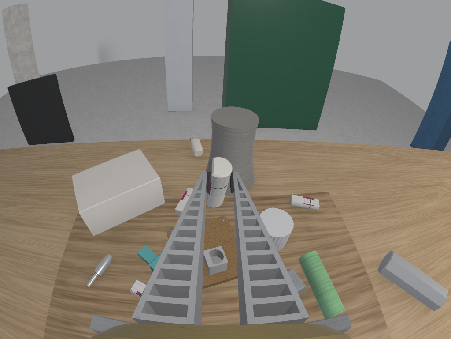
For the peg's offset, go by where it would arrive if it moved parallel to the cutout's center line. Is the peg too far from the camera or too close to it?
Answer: Too far from the camera, by 11.8 mm.

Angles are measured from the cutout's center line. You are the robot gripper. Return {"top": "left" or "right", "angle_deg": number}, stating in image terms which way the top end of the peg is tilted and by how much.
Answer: {"top": "right", "angle_deg": 5}

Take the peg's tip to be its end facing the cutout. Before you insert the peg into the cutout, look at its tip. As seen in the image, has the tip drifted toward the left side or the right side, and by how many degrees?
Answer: The left side, 5 degrees

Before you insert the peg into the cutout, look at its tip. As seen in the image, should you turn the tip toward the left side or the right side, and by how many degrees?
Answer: The right side, 5 degrees

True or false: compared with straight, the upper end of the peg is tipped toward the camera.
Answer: True

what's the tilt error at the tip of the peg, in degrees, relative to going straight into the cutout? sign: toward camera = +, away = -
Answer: -12°

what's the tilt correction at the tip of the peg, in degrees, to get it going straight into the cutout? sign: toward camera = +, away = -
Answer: +12°

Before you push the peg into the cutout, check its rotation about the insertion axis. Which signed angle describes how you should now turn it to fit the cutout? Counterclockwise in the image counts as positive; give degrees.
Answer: +20°

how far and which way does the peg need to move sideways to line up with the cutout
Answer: 3.4 mm right

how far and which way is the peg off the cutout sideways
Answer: 3.4 mm left

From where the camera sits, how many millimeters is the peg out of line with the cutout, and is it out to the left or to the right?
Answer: 3.4 mm, to the left
